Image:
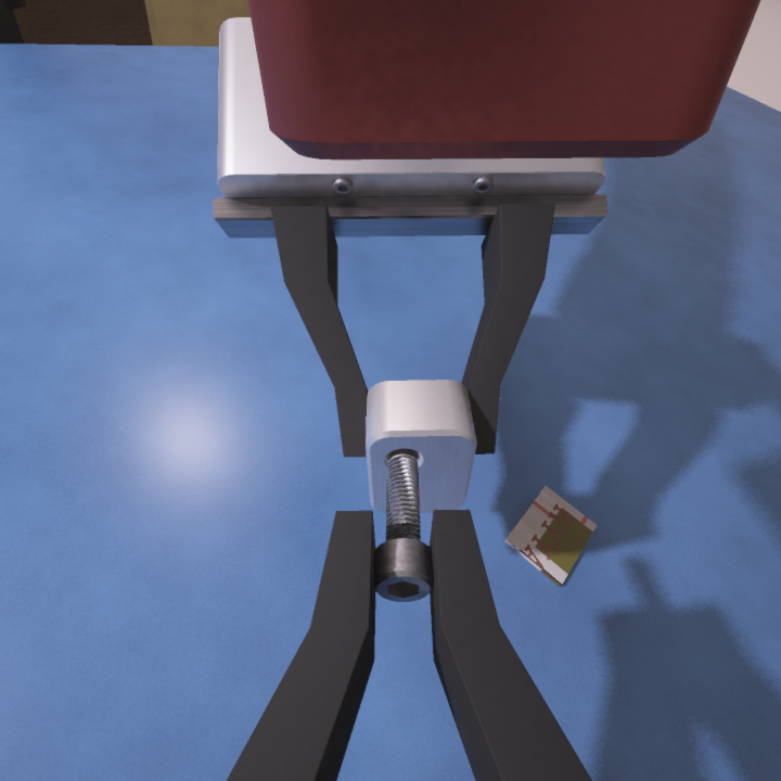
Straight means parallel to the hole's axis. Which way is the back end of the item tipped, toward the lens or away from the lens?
Toward the lens
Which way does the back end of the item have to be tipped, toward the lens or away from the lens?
Away from the lens
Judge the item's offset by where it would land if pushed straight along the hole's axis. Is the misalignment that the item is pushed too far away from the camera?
No
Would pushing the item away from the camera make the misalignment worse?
No
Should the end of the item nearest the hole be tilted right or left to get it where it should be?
left
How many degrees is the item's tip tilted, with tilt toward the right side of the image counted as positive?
2°
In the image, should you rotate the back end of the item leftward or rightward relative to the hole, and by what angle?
Rightward, 2°
